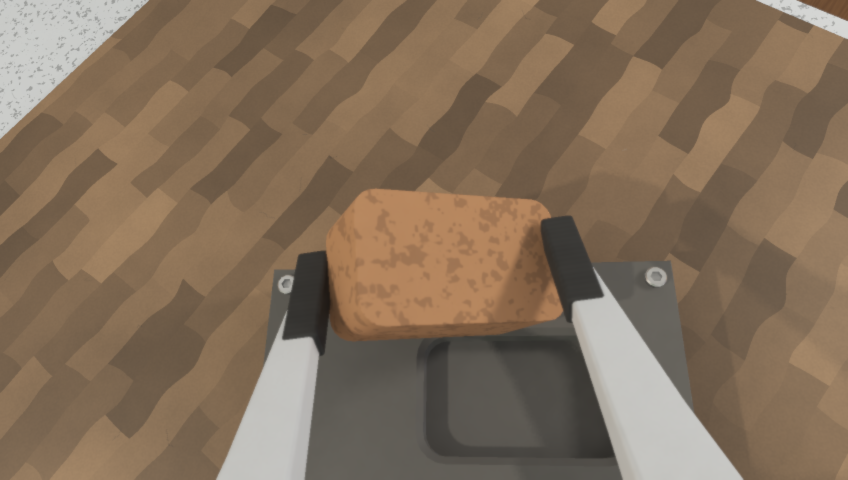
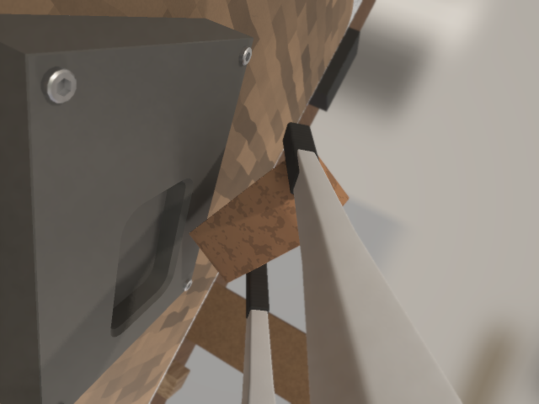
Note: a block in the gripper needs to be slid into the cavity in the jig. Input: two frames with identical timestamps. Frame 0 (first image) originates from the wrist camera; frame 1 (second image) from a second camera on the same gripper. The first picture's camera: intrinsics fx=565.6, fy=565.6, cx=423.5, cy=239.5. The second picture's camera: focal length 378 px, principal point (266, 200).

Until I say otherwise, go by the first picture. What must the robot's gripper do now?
Swing the block's tail end 30° left and 3° up in the image, pivoting on its leading end. Twist it 7° clockwise, as seen from its tail end. Move the block 26.2 mm right and 29.6 mm down in the image. Then guide it straight in.
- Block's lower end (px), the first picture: (424, 280)
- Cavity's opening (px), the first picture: (522, 393)
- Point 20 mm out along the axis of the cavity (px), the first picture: (526, 385)
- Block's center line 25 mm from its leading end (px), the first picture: (465, 256)
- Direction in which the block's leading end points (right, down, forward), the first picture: [-0.40, 0.29, 0.87]
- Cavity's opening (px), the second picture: (152, 258)
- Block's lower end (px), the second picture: (246, 190)
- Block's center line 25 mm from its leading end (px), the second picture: (284, 241)
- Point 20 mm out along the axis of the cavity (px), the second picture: (198, 285)
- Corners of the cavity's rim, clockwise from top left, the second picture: (127, 217), (192, 178), (169, 285), (113, 339)
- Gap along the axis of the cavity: 17.0 mm
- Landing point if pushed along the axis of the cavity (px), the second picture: (209, 171)
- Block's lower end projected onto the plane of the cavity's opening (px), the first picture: (430, 296)
